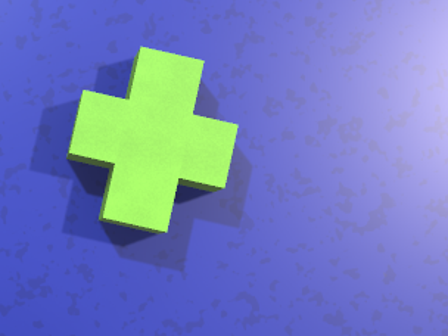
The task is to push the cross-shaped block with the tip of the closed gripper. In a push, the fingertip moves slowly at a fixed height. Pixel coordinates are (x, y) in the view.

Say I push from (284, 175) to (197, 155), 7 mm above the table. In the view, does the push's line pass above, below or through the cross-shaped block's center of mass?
Through it

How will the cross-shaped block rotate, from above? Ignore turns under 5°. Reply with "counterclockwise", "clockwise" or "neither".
neither
